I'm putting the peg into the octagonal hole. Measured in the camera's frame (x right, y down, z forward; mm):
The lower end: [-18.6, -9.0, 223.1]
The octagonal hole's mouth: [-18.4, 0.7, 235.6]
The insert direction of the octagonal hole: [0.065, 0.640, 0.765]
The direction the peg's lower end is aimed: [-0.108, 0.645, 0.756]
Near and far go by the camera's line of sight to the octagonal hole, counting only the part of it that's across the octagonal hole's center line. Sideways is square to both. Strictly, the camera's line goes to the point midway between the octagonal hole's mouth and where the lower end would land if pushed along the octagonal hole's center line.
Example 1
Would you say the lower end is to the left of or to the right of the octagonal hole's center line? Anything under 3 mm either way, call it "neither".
neither
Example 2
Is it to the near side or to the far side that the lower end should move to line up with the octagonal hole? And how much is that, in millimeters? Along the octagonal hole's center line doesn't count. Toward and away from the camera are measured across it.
Far side, 1 mm
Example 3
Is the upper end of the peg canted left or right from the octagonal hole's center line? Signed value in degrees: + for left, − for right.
-10
